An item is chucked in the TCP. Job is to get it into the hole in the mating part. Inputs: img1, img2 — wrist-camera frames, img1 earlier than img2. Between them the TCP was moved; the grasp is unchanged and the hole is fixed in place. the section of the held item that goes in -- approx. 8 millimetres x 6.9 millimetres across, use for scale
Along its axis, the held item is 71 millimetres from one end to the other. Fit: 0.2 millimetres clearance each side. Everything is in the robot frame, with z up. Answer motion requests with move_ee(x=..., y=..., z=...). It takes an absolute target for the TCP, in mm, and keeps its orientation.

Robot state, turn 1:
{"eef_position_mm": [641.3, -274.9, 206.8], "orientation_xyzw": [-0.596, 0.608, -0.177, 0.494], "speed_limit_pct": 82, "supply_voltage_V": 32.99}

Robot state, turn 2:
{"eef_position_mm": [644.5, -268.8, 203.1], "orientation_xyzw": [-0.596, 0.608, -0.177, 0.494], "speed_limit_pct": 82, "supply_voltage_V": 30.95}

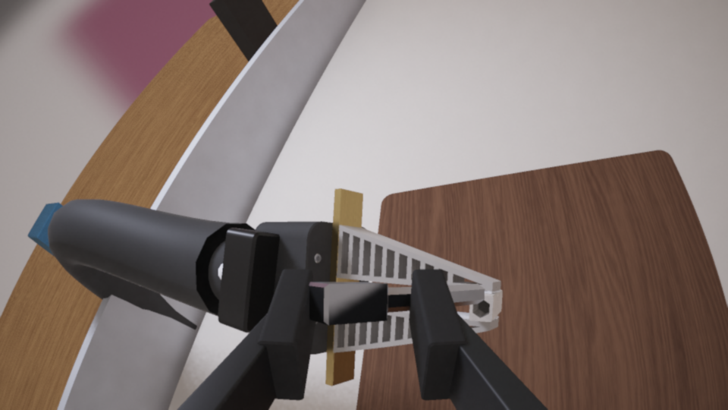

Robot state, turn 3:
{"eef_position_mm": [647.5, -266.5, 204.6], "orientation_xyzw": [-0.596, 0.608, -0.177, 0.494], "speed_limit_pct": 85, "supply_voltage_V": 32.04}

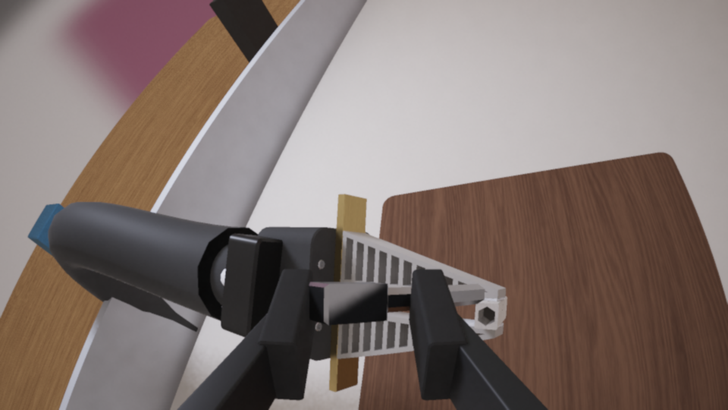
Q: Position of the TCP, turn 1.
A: [641.3, -274.9, 206.8]

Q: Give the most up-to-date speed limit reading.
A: 85%

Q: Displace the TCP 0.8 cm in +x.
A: move_ee(x=655.5, y=-266.5, z=204.6)
